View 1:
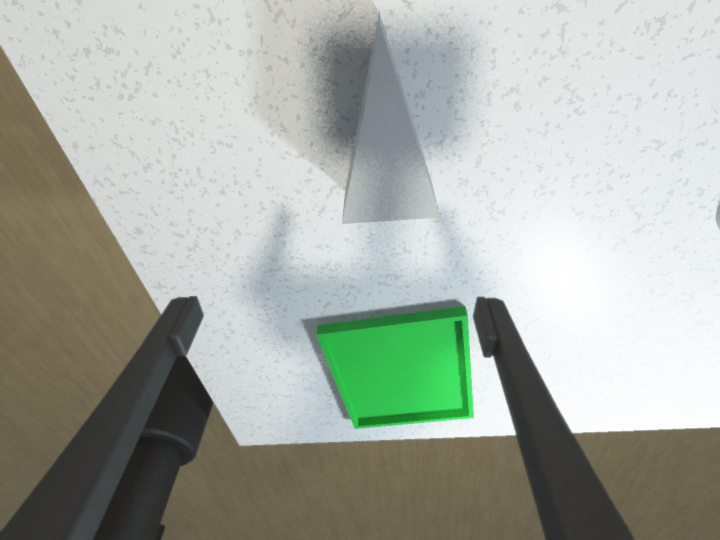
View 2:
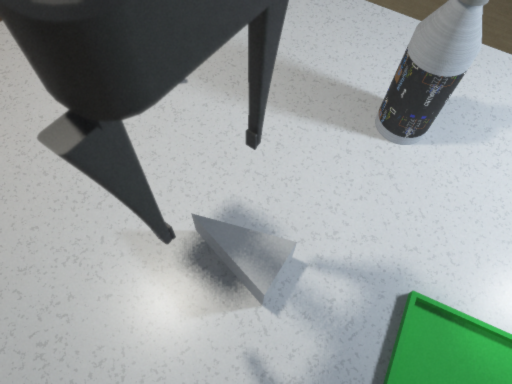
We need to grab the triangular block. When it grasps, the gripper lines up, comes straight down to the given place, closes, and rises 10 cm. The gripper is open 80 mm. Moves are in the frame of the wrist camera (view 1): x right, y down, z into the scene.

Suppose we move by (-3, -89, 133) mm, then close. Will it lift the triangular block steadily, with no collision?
No

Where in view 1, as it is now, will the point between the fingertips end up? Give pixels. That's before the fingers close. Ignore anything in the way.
(343, 141)

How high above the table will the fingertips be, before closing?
9 mm
